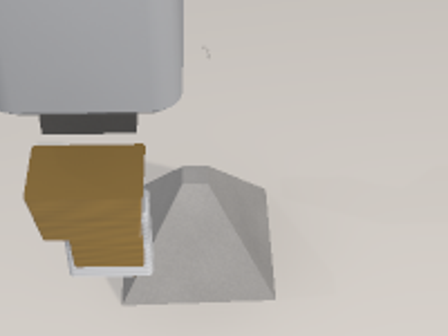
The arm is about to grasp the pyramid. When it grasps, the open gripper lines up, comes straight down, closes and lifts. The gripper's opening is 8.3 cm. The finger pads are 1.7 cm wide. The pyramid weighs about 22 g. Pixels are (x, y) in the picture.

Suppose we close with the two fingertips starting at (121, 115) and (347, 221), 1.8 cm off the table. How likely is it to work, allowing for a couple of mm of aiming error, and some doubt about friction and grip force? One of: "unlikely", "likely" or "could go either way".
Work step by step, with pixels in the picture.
Way in: clear.
The fingers overlap it by 0.6 cm from their tips.
They meet a corner or a slope.
That's too steep for friction to hold.
Answer: unlikely
